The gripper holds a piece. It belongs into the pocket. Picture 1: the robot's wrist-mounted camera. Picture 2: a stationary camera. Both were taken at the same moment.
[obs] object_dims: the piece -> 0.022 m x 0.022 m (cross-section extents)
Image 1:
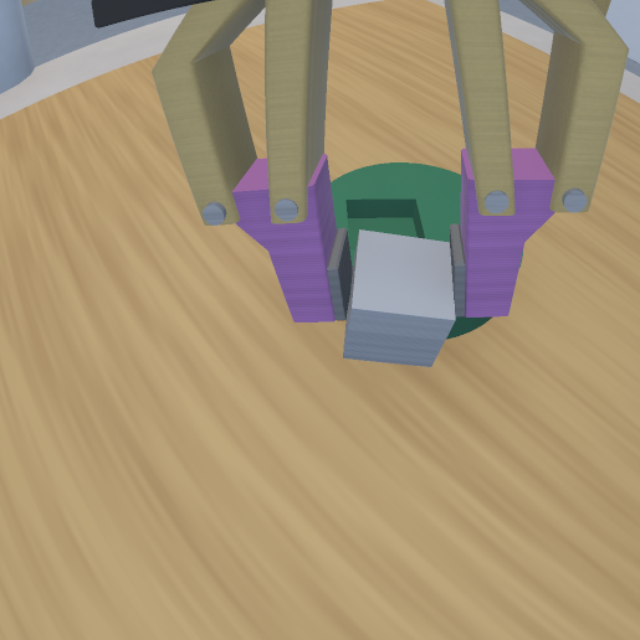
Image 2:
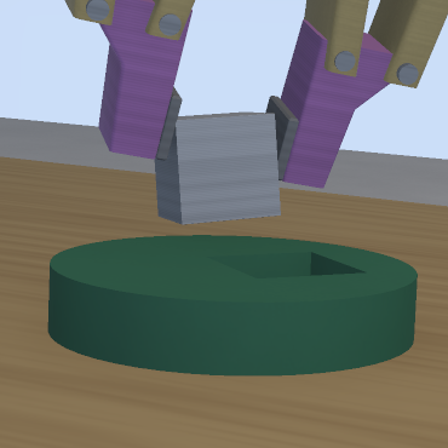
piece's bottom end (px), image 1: [388, 325]
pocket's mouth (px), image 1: [385, 222]
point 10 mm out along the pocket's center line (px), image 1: [387, 198]
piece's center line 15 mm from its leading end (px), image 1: [399, 291]
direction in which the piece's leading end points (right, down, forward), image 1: [-0.25, 0.59, 0.77]
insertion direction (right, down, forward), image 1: [-0.16, 0.66, 0.74]
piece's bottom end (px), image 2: [218, 215]
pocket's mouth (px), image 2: [285, 264]
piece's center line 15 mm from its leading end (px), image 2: [214, 148]
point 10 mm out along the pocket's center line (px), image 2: [287, 214]
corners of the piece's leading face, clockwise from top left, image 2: [158, 216], [251, 207], [280, 215], [182, 224]
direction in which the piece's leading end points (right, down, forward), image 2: [0.05, 1.00, 0.07]
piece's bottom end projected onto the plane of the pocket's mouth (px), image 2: [217, 230]
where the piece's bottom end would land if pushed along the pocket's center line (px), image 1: [387, 332]

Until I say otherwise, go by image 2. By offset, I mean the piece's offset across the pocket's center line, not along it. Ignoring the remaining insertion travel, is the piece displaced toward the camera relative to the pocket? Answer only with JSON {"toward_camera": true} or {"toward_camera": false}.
{"toward_camera": false}

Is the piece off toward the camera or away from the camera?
away from the camera

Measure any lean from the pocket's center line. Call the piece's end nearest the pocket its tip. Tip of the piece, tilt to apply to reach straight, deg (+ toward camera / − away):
-3°

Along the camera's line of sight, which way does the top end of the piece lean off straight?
Away from the camera

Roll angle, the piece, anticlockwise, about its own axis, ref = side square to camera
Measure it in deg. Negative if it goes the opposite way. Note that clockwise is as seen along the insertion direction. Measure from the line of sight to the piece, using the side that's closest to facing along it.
15

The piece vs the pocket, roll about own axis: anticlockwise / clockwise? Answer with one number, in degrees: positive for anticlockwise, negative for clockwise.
-8
